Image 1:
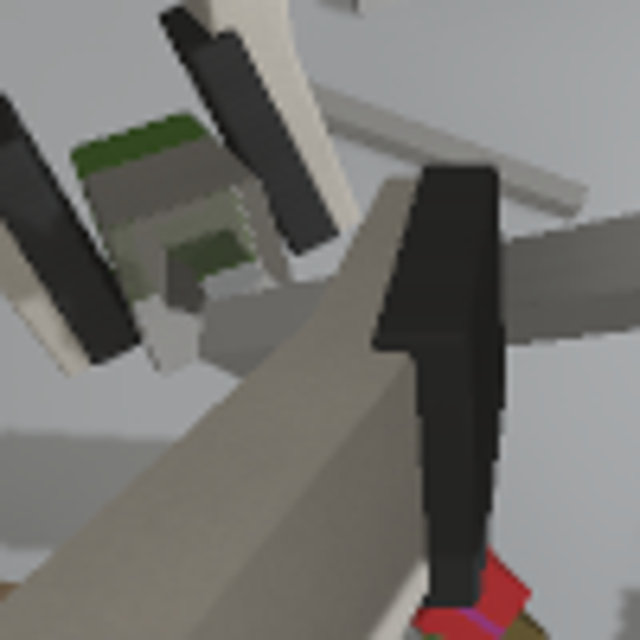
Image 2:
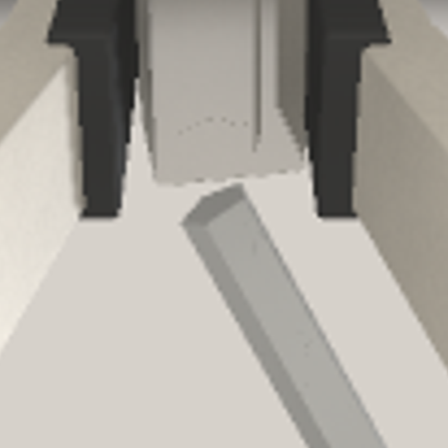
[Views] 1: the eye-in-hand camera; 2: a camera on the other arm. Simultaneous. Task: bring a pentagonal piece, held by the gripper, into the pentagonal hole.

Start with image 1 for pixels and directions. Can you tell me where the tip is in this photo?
(234, 334)

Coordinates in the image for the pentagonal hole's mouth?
(209, 277)

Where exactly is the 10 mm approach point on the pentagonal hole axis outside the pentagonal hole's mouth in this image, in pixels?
(223, 298)

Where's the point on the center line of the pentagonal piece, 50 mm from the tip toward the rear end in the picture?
(502, 289)

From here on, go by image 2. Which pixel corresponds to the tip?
(214, 204)

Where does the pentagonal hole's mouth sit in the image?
(219, 141)

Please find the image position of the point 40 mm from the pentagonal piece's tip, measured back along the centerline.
(342, 434)

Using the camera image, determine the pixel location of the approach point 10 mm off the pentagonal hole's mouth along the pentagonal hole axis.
(220, 207)

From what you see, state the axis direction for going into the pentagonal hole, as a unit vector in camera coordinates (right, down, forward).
[-0.02, -0.95, -0.31]

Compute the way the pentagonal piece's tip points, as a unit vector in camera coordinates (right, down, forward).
[-0.47, -0.87, -0.14]

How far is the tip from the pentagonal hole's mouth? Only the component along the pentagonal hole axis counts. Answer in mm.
12.0 mm

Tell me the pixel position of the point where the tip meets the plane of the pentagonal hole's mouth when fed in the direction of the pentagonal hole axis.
(212, 128)

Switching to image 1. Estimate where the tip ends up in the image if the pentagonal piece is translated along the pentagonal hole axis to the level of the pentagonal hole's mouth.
(217, 307)

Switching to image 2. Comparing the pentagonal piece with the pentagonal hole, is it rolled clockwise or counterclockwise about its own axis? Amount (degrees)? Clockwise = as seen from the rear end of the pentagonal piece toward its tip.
clockwise, 14°

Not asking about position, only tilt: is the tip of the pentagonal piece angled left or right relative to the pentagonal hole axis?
left

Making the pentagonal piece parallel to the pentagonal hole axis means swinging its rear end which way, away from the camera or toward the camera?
away

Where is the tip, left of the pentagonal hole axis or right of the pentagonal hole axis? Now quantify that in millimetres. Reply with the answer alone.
left, 0.9 mm

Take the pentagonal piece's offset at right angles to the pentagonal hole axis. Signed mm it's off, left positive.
0.9 mm

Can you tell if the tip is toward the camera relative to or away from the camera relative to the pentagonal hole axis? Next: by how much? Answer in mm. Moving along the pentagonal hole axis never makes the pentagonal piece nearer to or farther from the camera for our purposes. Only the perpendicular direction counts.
away, 3.9 mm

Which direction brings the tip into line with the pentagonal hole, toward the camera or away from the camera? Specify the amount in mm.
toward, 3.9 mm
